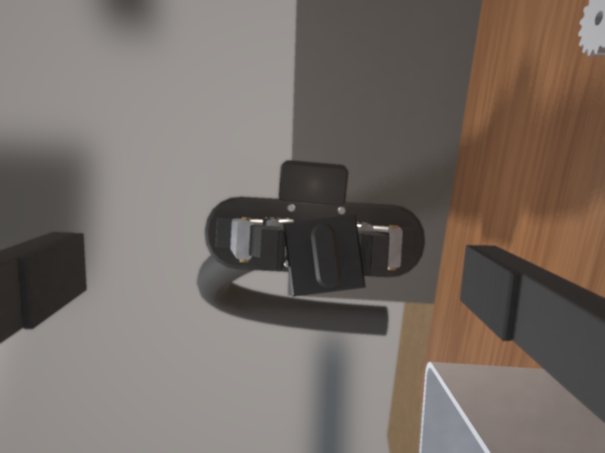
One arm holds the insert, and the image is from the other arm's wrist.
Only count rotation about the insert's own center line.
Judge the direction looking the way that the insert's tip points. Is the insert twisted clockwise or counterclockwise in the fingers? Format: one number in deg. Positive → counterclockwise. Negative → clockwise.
-10
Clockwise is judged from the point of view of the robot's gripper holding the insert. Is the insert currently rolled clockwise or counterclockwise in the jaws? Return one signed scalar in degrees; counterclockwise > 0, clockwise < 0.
-10
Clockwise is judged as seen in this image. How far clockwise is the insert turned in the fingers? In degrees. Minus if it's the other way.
-10
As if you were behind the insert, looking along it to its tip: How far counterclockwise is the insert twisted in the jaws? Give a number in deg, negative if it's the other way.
-10
